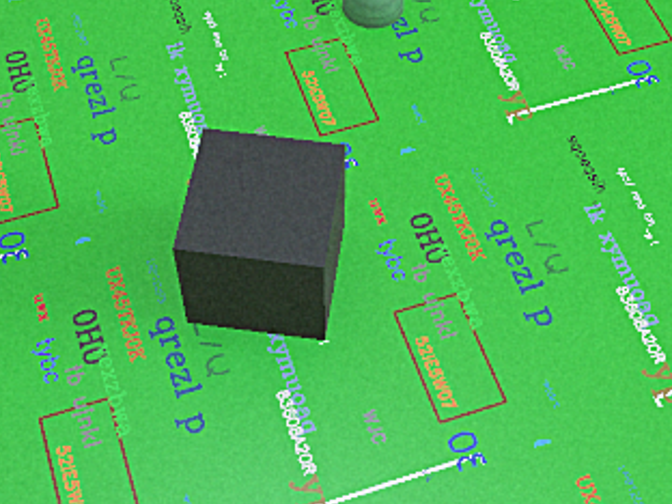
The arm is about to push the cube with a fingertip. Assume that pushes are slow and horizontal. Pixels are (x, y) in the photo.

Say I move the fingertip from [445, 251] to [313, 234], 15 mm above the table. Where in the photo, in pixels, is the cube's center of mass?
[264, 235]

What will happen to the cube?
It slides, and turns counterclockwise by about 15° (seen from above).
